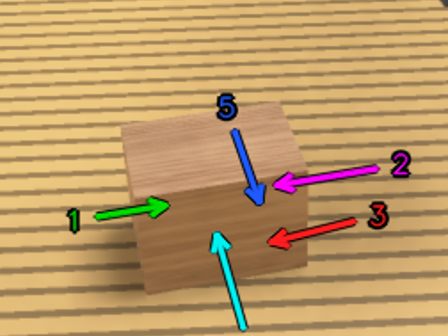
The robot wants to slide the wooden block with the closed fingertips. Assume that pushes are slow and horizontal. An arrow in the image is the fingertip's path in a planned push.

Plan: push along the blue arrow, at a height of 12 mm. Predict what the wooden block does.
It slides, and turns clockwise by about 40° (seen from above).
